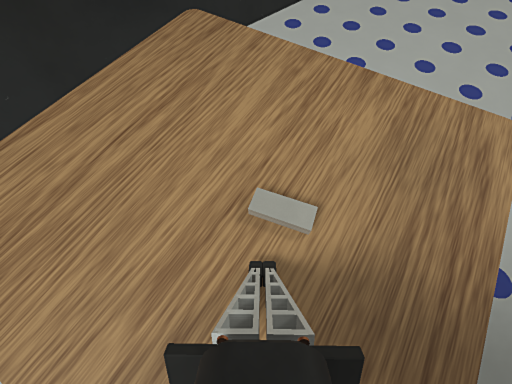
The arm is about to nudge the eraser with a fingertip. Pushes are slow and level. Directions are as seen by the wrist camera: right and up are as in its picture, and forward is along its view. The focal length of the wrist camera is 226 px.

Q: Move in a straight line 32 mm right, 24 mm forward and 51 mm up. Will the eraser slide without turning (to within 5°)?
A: No
